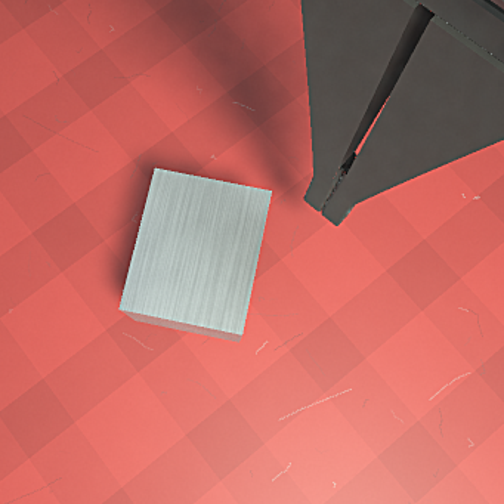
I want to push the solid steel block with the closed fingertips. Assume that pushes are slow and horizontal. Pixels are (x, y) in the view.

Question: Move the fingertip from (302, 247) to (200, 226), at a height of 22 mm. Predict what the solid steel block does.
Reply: It slides, and turns counterclockwise by about 35° (seen from above).

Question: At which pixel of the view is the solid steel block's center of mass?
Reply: (199, 259)

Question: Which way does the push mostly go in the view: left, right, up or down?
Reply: left
